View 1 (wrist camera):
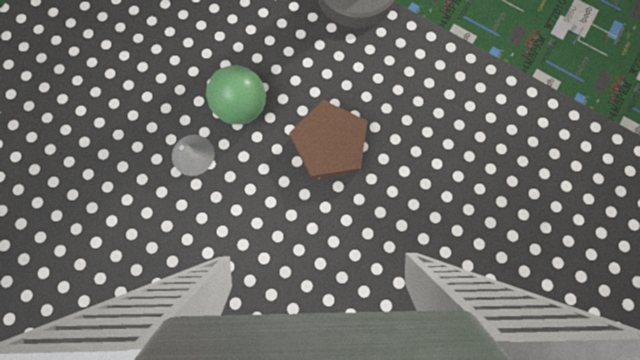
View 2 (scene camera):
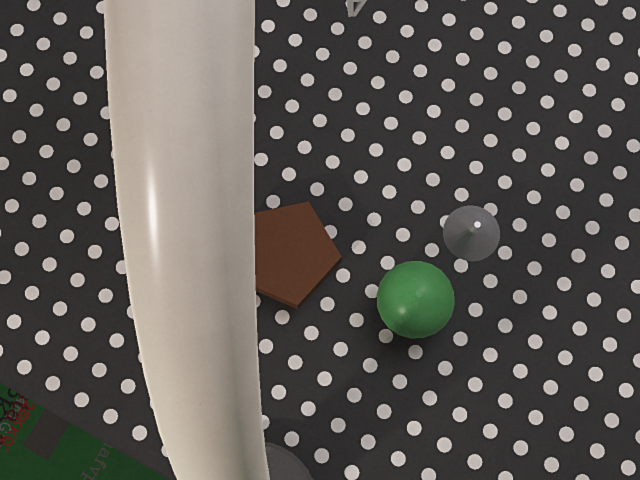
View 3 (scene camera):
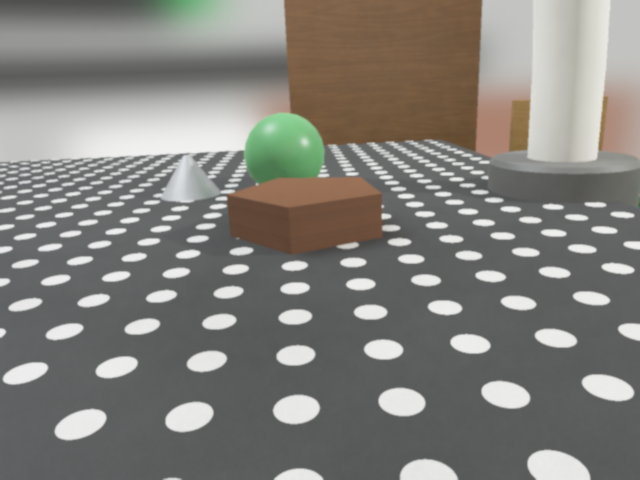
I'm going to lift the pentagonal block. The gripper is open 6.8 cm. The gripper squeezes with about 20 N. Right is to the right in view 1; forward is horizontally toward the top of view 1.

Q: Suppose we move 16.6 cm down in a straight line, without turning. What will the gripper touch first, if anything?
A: Nothing
